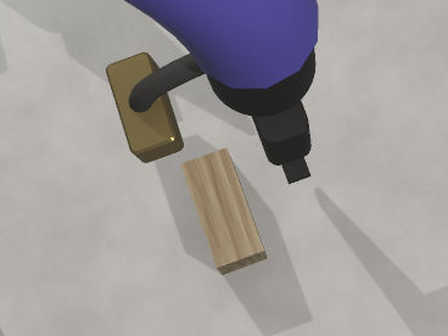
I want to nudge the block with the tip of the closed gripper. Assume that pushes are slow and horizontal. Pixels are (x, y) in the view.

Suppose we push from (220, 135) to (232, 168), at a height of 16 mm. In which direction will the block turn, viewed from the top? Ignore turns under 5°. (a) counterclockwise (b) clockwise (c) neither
b
